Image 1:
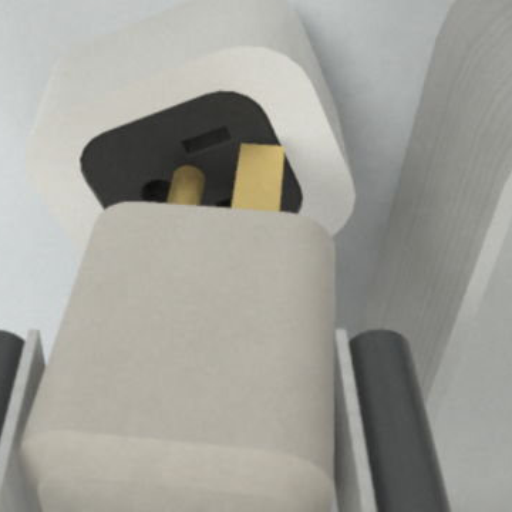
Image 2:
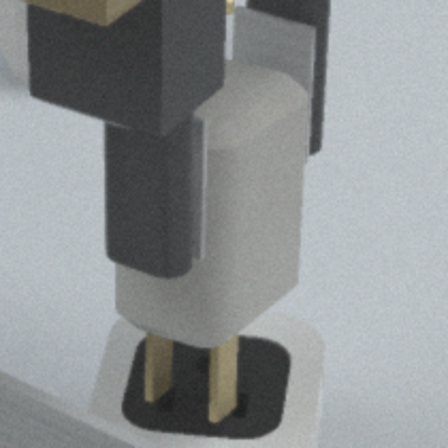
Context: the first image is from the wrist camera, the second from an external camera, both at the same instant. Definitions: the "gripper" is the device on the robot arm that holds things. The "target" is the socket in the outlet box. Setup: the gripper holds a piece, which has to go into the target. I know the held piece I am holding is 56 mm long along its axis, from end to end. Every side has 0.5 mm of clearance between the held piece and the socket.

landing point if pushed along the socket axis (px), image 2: (205, 403)
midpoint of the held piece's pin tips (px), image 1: (227, 178)
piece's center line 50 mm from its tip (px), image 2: (212, 123)

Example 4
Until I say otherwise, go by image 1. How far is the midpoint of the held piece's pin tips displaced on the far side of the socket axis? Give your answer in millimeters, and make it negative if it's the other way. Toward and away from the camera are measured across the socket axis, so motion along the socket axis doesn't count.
-2.8

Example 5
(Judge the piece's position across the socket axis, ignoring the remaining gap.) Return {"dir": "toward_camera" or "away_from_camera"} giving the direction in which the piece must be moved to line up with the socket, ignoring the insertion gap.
{"dir": "away_from_camera"}
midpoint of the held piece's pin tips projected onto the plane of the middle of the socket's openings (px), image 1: (227, 169)
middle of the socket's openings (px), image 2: (207, 382)

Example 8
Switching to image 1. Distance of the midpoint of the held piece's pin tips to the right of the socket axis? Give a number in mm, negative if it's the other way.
5.3

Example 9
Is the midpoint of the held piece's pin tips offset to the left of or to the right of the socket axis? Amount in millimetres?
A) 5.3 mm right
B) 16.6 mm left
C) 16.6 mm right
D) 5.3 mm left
A
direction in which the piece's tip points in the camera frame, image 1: [0.11, -0.63, 0.77]

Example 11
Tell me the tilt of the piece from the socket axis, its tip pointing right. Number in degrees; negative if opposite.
6

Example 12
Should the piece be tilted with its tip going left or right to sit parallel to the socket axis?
left
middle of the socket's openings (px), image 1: (193, 183)
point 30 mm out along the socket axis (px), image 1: (187, 324)

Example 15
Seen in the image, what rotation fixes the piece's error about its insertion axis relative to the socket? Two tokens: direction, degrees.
anticlockwise 23

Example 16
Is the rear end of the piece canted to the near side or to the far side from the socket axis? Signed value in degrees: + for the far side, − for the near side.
4
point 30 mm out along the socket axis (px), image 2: (211, 239)
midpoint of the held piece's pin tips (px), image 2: (205, 392)
